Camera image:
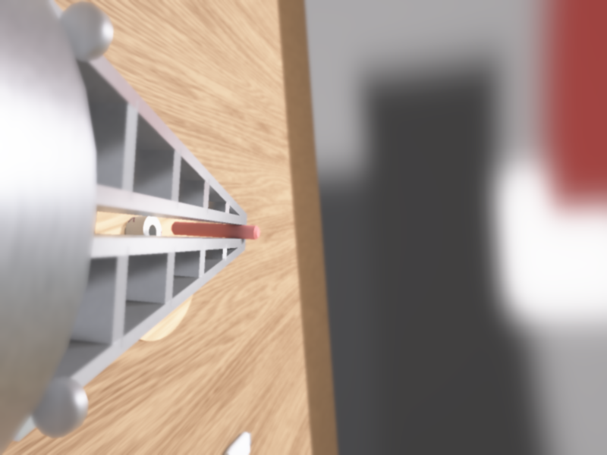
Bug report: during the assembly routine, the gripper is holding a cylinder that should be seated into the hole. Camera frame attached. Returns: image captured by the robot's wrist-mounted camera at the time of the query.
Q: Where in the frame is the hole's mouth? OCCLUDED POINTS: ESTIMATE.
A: (152, 231)
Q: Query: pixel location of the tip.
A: (173, 228)
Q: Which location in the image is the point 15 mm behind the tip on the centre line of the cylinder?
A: (215, 230)
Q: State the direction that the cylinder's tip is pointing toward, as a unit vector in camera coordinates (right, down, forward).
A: [-0.98, -0.05, 0.22]
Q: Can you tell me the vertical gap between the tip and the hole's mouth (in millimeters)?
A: 8.7
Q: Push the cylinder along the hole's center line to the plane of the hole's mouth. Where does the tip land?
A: (149, 229)
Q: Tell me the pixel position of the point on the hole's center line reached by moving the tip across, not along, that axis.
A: (176, 230)
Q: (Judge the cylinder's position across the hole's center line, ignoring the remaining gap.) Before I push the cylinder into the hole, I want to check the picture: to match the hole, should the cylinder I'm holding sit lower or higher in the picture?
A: lower
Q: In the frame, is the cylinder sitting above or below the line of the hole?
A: Above
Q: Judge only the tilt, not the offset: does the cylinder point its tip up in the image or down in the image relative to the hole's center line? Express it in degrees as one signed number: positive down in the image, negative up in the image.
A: -6
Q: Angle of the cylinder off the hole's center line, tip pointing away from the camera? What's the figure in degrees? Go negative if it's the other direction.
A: 0
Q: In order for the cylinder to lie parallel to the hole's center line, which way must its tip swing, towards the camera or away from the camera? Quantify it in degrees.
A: 0°
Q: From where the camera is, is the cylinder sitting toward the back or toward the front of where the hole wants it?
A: front
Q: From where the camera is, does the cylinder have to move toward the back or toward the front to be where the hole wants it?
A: back
